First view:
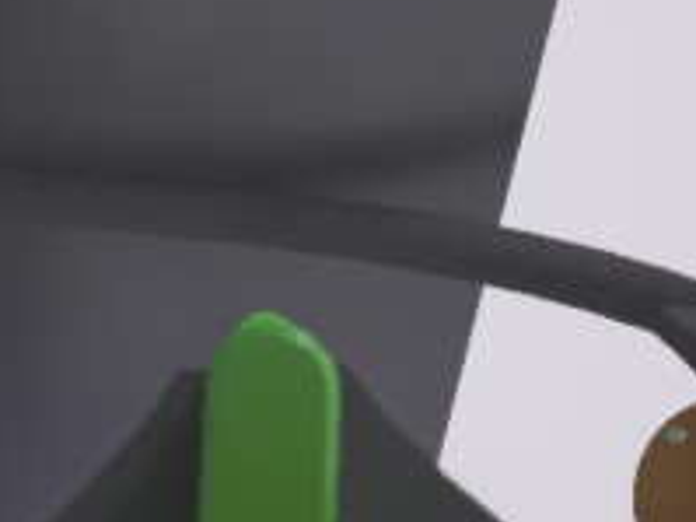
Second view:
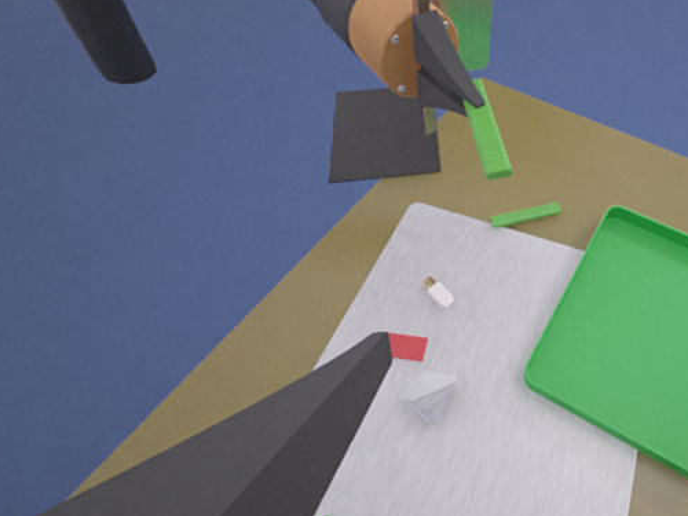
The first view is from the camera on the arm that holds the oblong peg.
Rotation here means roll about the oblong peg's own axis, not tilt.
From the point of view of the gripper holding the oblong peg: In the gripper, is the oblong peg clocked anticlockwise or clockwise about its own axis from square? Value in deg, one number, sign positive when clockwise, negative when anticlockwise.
5
